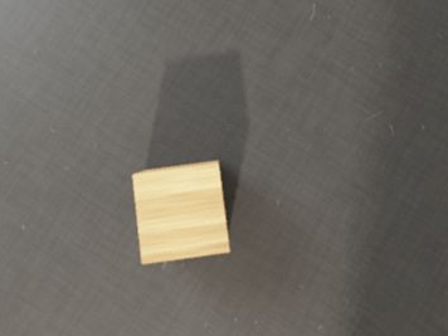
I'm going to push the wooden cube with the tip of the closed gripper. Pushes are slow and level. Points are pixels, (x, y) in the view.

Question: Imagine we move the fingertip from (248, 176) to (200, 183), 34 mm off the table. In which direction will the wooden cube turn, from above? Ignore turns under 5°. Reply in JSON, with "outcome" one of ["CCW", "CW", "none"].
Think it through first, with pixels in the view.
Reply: In the view, it goes mostly left.
The center of mass is at (183, 207).
The push's line passes above the center of mass.
Pushing left, above the center of mass, turns it counterclockwise.
Answer: {"outcome": "CCW"}
